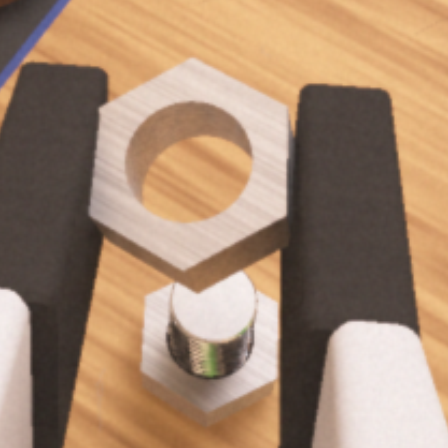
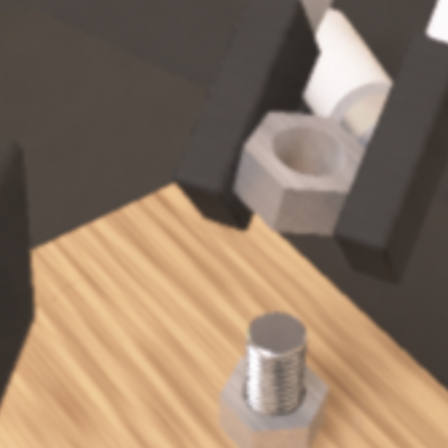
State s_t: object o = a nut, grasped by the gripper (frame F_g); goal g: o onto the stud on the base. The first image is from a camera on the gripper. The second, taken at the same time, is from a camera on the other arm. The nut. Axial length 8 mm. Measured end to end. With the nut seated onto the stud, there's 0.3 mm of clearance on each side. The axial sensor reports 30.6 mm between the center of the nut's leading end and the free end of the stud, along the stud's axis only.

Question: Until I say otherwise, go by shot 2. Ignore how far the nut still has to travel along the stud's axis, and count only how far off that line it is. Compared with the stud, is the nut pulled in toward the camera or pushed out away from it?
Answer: Pulled in
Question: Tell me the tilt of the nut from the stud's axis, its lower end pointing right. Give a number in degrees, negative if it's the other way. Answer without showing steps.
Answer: -10
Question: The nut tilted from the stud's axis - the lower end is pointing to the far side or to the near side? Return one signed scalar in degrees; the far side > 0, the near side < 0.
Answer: -1
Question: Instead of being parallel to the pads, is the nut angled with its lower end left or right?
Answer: left
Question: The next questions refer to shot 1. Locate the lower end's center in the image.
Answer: (201, 192)
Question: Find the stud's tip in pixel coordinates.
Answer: (213, 299)
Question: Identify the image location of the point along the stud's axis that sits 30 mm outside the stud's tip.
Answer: (224, 198)
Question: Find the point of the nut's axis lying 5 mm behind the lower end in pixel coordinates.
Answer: (194, 174)
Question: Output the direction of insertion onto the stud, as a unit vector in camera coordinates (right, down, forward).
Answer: [0.04, 0.41, 0.91]
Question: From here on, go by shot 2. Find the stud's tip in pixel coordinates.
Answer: (276, 332)
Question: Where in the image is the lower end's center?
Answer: (296, 195)
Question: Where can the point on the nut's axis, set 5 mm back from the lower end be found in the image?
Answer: (303, 169)
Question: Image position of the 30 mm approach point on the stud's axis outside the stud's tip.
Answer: (283, 194)
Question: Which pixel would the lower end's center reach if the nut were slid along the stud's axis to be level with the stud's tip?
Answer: (288, 337)
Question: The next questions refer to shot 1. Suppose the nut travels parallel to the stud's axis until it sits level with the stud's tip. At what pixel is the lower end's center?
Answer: (195, 297)
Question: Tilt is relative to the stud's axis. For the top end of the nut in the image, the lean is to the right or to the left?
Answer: left
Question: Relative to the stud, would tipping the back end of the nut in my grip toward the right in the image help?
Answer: Yes
